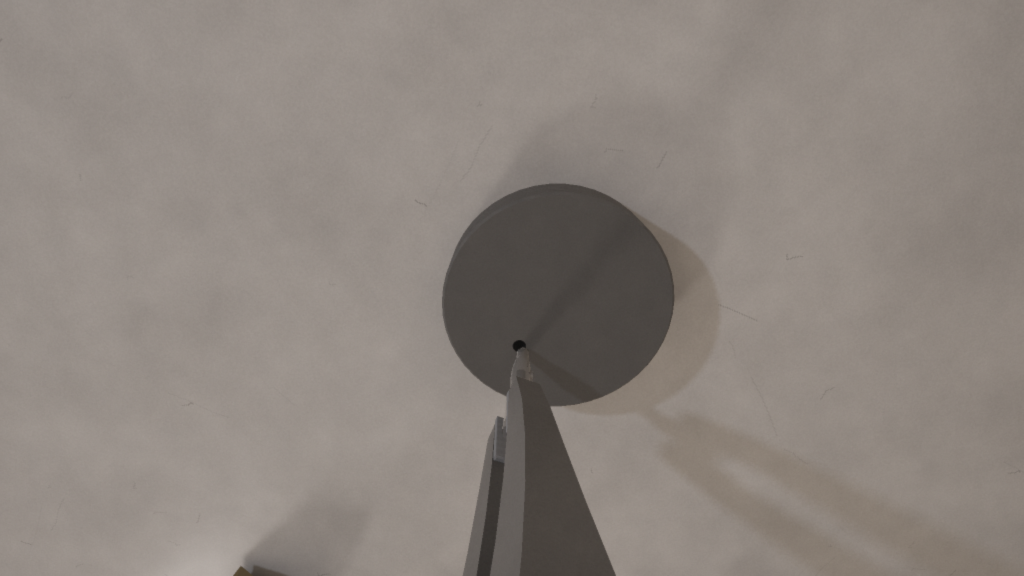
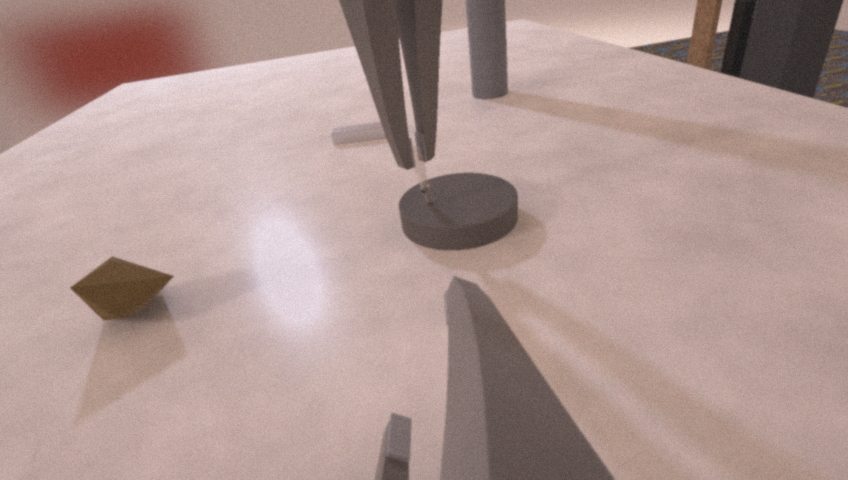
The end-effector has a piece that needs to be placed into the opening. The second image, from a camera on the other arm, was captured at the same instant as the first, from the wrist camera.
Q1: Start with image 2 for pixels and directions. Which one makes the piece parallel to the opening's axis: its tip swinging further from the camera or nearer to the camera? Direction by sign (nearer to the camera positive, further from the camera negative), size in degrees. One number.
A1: 3
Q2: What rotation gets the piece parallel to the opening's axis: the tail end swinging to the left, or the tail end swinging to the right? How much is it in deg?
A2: right, 7°
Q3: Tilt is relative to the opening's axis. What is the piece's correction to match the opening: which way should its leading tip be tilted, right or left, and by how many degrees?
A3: Left, 7 degrees
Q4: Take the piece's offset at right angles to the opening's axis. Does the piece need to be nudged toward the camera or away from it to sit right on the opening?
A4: Away from it
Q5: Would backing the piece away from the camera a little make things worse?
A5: No
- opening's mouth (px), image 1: [519, 346]
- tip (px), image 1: [523, 350]
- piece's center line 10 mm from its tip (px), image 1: [521, 369]
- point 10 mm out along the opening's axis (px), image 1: [519, 361]
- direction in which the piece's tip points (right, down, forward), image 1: [0.08, -0.46, 0.89]
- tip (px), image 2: [430, 204]
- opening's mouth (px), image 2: [429, 203]
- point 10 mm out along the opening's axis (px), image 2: [427, 189]
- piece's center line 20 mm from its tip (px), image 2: [422, 176]
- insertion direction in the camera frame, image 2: [0.12, 0.84, 0.53]
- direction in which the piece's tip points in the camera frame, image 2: [0.24, 0.79, 0.56]
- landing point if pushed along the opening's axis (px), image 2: [430, 205]
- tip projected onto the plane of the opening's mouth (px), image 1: [523, 350]
